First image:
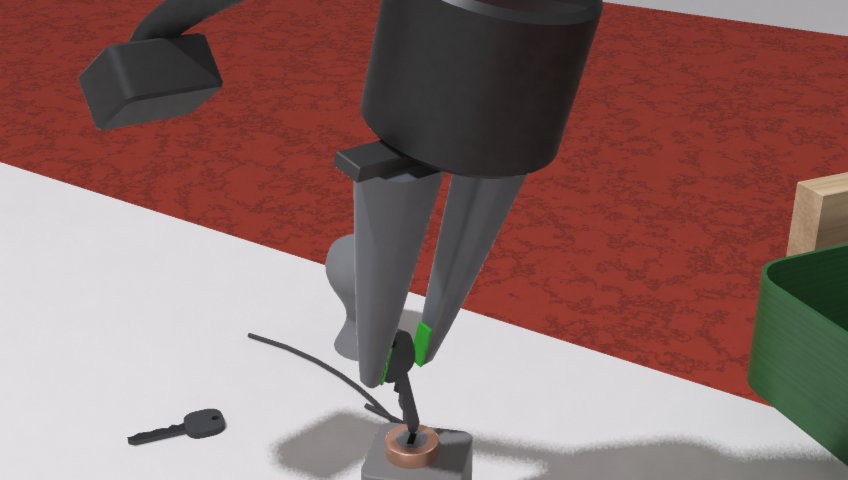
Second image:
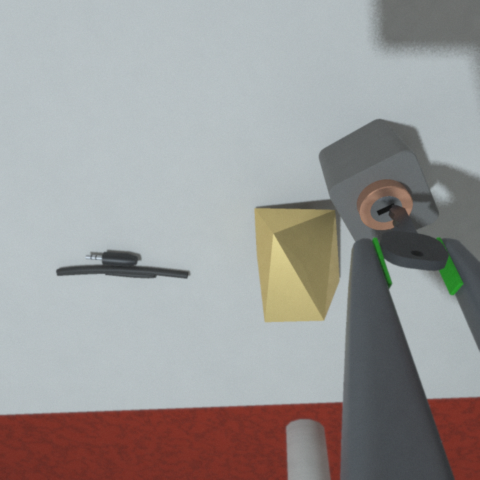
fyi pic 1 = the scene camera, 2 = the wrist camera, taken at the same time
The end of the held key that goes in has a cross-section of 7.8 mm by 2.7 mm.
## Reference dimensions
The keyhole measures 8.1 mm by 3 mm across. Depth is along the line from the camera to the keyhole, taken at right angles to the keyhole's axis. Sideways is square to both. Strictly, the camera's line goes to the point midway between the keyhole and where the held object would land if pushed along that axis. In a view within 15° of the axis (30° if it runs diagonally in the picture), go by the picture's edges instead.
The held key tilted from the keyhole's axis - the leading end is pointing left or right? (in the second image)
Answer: Right
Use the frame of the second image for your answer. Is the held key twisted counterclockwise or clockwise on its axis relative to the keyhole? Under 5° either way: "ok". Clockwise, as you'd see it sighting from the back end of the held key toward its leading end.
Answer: Clockwise
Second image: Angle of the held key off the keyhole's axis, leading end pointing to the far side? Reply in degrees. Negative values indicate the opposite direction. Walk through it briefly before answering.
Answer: If it were straight, the held key would be seen about 35° from end-on
It's seen about 24° from end-on
Its back end leans 35 - 24 = 11° to the near side, so its leading end points to the far side
=> +11
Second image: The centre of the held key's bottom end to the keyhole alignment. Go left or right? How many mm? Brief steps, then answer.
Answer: Leading end at (393, 207), keyhole at (386, 209)
Gap along the axis ≈ 1.5 mm
Pushed straight in, it lands at (392, 205)
Its miss has a component of 7.5 px right
Scale that way ≈ 2.4 px/mm
Offset = 7.5 / 2.4 = 3.1 mm
=> Left, 3.1 mm
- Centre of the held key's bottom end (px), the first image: (412, 431)
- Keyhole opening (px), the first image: (411, 438)
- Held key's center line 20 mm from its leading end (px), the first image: (403, 393)
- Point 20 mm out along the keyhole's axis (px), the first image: (411, 399)
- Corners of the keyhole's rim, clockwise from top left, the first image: (410, 432), (417, 433), (413, 444), (406, 443)
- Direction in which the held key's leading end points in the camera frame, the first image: [0.20, 0.88, 0.44]
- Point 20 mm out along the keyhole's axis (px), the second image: (399, 234)
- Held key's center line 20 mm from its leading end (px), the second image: (401, 226)
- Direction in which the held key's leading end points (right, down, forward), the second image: [0.22, -0.45, 0.86]
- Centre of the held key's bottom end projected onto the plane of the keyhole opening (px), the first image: (412, 434)
